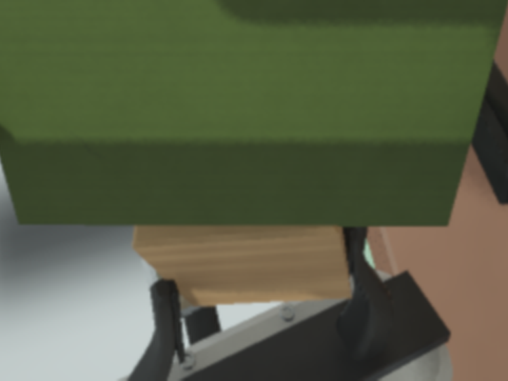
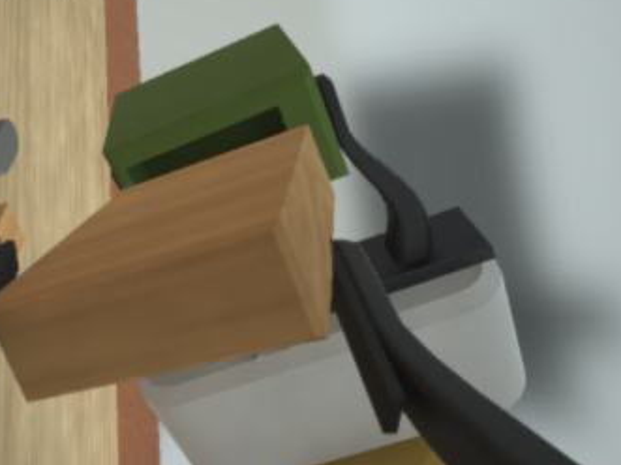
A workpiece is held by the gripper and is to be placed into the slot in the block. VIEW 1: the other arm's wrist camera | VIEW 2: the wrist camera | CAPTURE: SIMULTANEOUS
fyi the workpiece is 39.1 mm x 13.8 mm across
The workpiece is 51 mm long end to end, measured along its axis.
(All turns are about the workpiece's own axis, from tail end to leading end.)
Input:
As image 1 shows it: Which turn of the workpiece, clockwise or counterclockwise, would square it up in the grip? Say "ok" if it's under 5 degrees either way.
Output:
counterclockwise
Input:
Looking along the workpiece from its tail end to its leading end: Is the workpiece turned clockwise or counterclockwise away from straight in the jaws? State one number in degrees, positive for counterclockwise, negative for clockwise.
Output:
23
